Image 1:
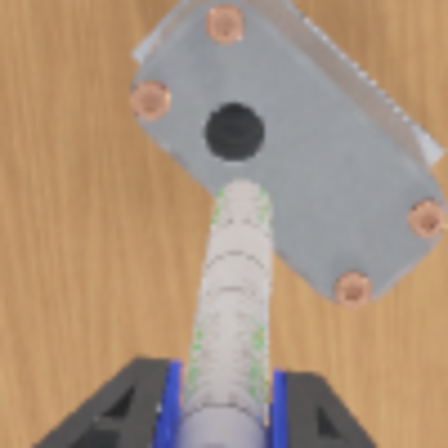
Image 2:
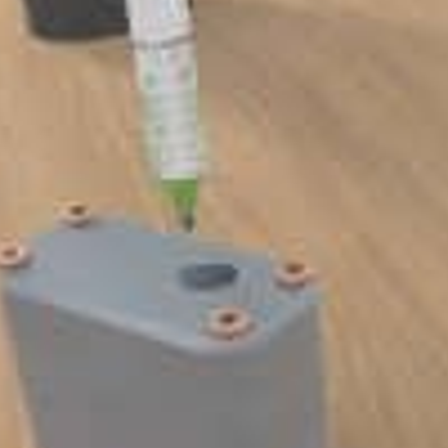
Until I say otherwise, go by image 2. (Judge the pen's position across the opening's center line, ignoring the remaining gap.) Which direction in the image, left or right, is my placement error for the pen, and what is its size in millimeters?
Left, 2.2 mm
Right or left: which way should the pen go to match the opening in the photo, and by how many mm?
Right, 2.2 mm
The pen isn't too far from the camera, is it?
Yes, it is.
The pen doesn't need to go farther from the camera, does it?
No, it doesn't.
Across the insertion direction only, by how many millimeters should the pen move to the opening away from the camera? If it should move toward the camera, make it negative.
-8.7 mm
